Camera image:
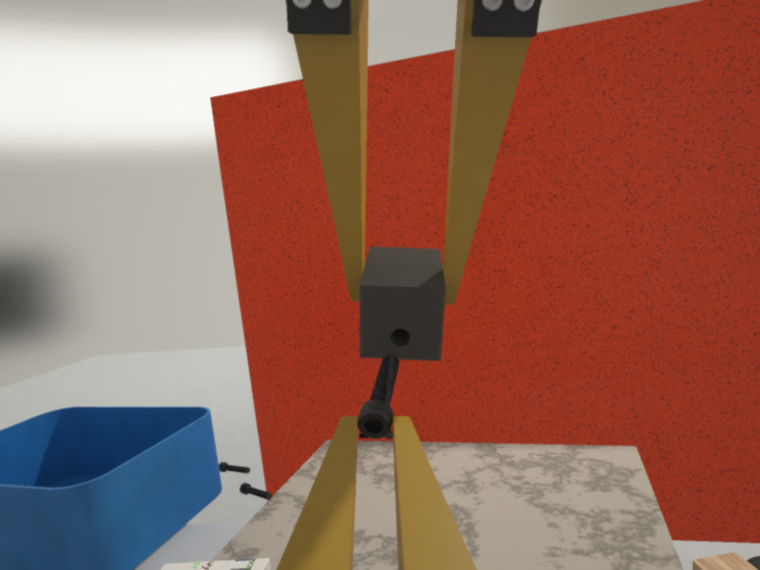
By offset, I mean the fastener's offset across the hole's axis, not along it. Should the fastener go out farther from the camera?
No
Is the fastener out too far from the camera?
Yes
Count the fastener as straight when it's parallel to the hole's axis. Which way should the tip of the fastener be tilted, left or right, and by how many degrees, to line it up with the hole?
Left, 5 degrees
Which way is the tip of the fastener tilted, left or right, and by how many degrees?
Right, 5 degrees
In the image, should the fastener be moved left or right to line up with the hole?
Right
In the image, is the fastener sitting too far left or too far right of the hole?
Left
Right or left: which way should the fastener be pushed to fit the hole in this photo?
It should be pushed to the right.
